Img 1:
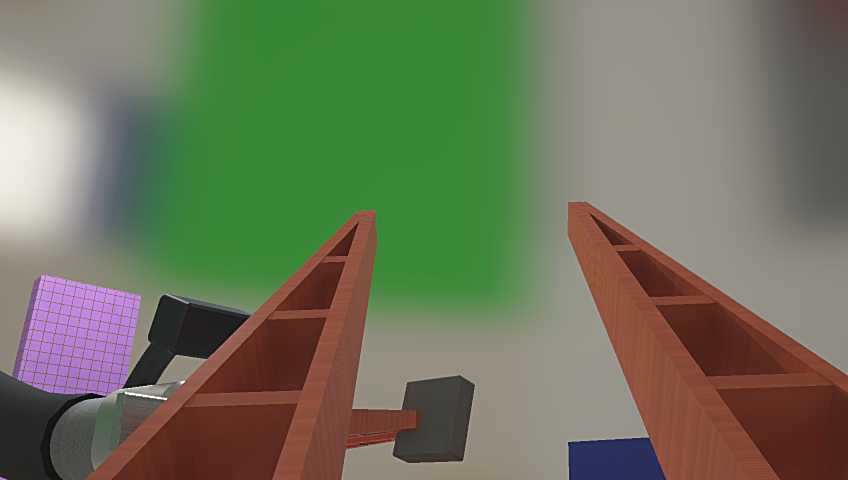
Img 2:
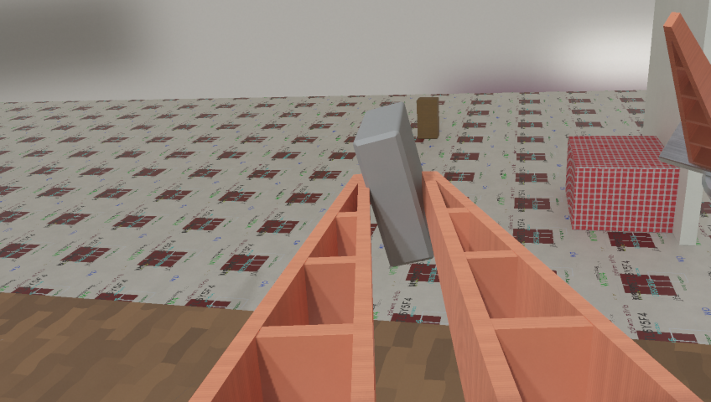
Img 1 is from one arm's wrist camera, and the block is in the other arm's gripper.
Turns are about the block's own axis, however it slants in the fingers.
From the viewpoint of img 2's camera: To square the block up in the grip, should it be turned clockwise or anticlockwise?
Clockwise

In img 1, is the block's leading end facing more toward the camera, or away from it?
Toward

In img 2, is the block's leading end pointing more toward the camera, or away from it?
Away

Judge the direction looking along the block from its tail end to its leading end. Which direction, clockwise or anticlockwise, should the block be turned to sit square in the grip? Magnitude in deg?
Clockwise, 14 deg

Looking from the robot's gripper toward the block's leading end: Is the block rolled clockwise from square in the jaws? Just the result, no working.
No
